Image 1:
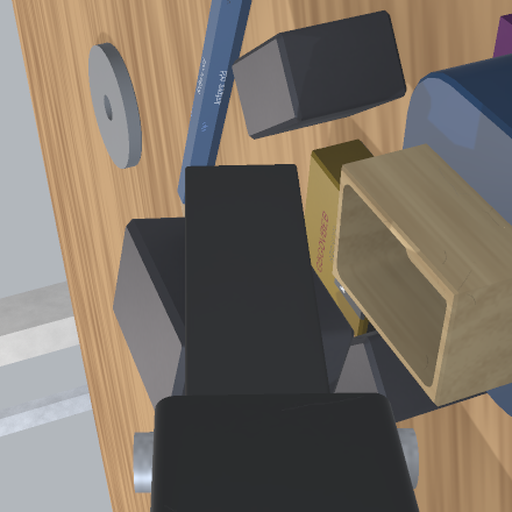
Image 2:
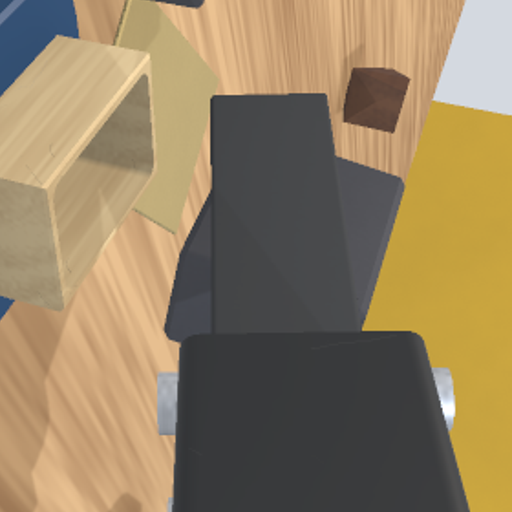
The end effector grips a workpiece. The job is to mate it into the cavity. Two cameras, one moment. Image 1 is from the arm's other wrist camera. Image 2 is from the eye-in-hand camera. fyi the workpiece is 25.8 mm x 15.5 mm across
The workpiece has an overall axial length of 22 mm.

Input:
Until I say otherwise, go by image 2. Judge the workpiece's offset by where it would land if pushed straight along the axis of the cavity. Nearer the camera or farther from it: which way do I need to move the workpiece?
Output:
Farther from it.
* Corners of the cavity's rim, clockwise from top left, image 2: (147, 67), (154, 170), (67, 297), (51, 190)
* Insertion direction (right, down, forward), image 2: [-0.93, -0.23, 0.29]
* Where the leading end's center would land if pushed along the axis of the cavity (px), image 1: (398, 286)
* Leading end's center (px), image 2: (202, 227)
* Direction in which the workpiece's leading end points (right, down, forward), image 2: [-0.94, -0.33, 0.11]
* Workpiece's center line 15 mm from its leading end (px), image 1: (196, 321)

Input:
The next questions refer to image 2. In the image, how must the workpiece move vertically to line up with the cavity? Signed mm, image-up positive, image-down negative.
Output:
+3.2 mm

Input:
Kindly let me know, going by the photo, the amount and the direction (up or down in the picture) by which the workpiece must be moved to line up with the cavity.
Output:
Up, 3.2 mm
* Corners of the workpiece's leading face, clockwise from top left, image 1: (281, 219), (354, 332), (327, 415), (260, 298)
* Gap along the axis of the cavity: 1.41 cm
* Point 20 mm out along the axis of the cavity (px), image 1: (253, 321)
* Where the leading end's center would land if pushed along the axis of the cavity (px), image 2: (99, 203)

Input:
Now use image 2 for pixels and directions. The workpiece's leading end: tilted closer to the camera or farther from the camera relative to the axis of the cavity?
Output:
Closer
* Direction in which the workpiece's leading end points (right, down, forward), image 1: [0.94, -0.07, 0.33]
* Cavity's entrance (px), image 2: (108, 179)
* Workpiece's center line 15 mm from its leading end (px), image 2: (317, 267)
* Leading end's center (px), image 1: (303, 314)
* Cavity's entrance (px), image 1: (386, 283)
